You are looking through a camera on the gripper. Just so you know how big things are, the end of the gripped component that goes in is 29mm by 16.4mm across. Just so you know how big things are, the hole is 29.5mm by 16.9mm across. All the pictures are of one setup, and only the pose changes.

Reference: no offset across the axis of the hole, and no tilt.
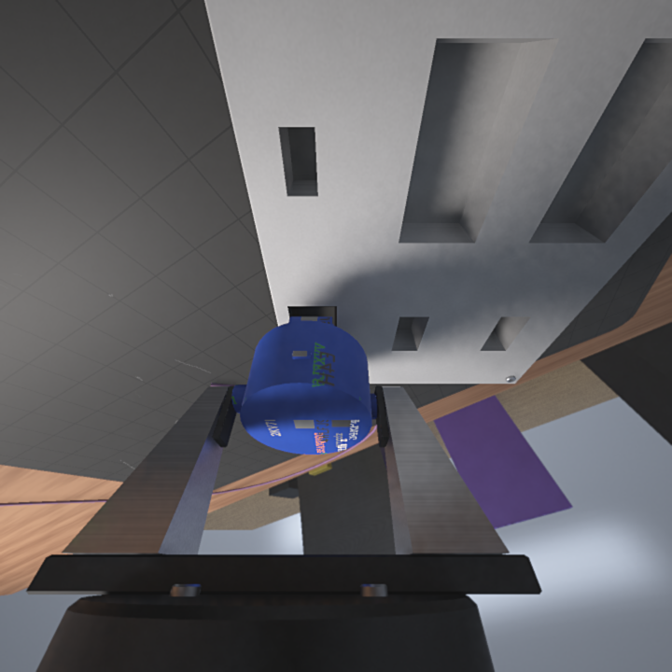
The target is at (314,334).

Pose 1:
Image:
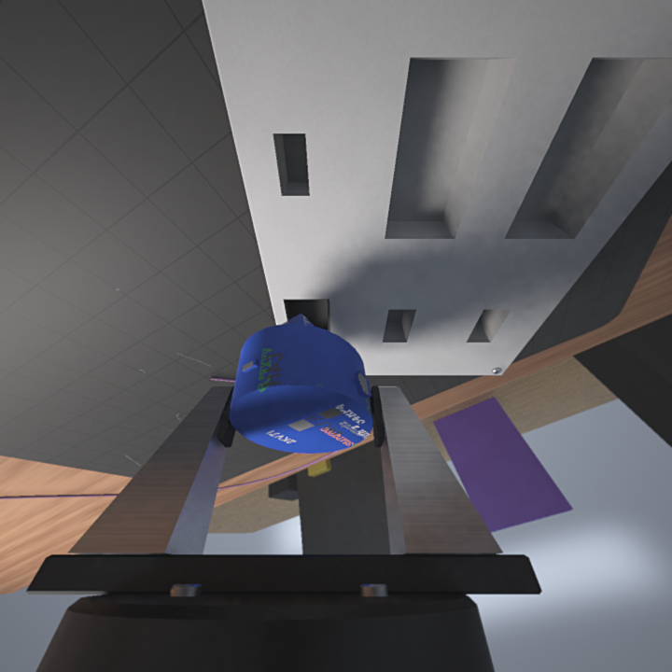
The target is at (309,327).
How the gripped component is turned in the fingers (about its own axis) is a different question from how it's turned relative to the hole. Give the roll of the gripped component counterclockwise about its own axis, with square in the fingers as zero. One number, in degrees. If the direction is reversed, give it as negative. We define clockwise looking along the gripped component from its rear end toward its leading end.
32
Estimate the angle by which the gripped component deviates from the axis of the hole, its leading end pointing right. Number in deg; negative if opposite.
-4

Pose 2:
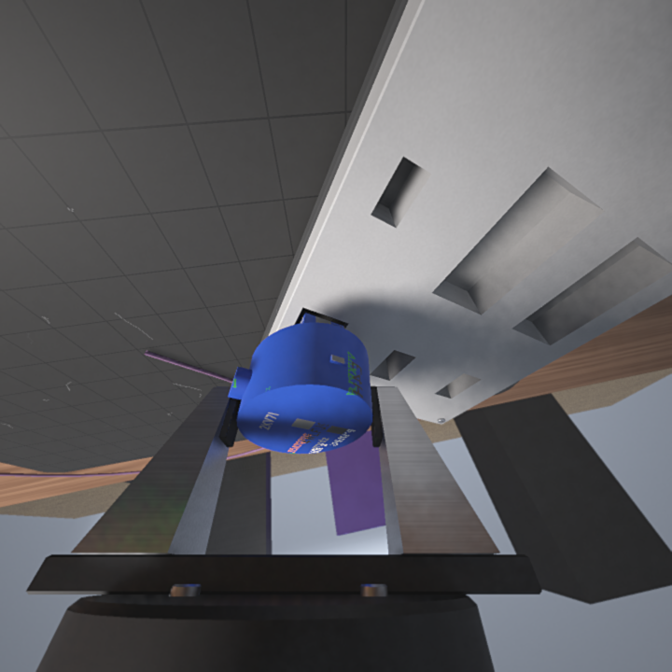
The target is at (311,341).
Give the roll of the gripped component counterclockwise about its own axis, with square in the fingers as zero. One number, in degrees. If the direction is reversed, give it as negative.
-26
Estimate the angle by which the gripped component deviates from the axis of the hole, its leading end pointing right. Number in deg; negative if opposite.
0

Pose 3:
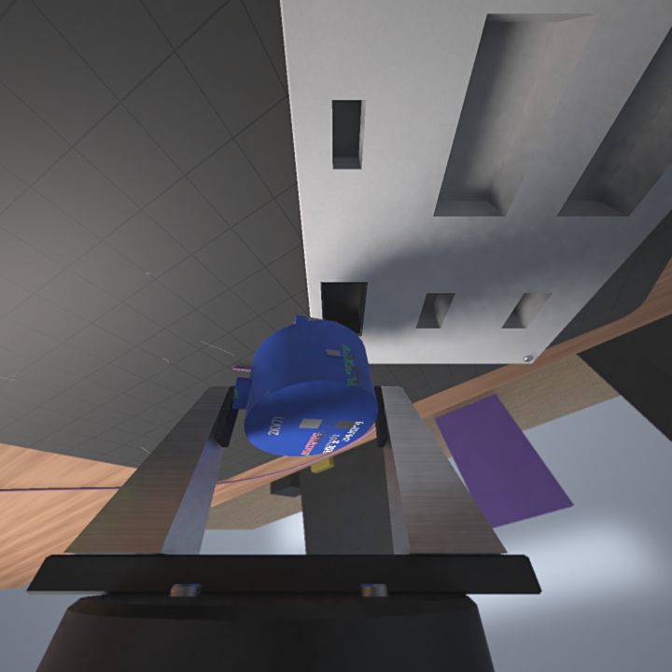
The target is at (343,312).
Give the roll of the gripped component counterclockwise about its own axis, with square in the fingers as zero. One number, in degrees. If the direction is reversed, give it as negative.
-19
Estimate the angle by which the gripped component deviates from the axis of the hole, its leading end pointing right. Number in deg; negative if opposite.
-6

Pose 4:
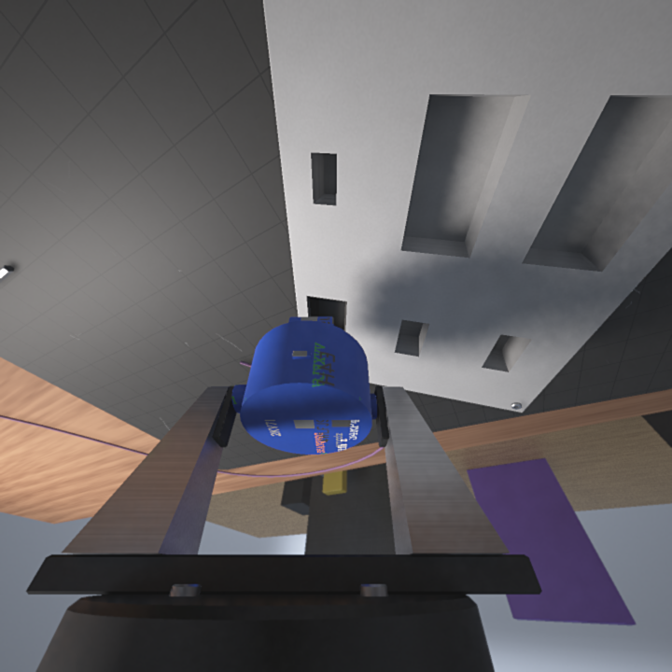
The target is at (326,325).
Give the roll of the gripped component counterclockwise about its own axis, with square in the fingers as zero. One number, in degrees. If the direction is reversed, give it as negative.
0
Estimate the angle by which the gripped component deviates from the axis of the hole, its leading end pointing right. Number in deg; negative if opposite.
-14

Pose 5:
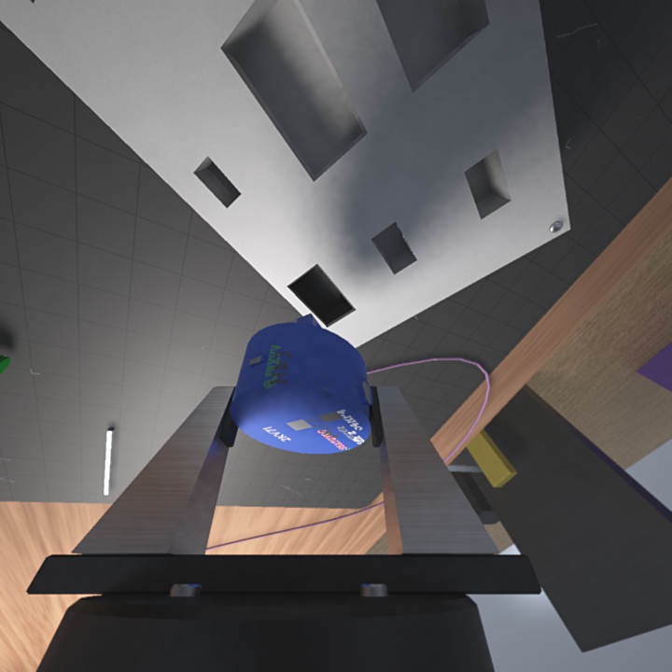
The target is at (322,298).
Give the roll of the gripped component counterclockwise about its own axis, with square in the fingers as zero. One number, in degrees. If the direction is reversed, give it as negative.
26
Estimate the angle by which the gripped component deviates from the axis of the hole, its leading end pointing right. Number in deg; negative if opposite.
1

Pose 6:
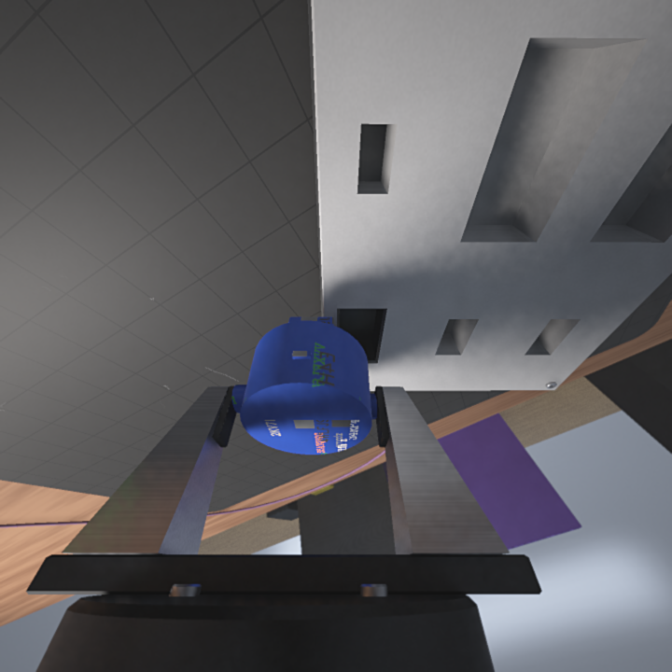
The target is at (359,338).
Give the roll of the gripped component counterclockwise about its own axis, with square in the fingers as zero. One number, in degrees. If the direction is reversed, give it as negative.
0
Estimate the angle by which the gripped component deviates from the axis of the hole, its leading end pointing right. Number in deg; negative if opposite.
1

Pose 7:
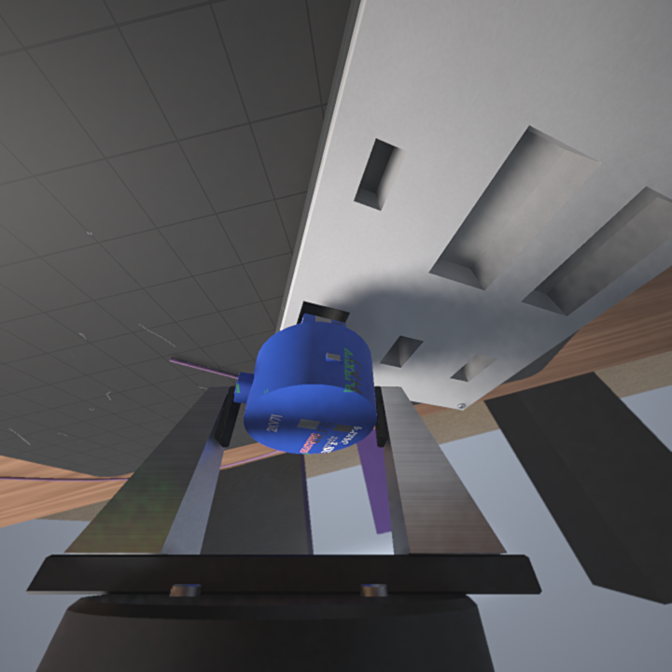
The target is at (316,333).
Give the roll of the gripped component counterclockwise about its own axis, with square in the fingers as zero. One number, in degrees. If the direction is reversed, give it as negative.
-18
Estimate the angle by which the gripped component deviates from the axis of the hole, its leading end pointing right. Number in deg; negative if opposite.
0
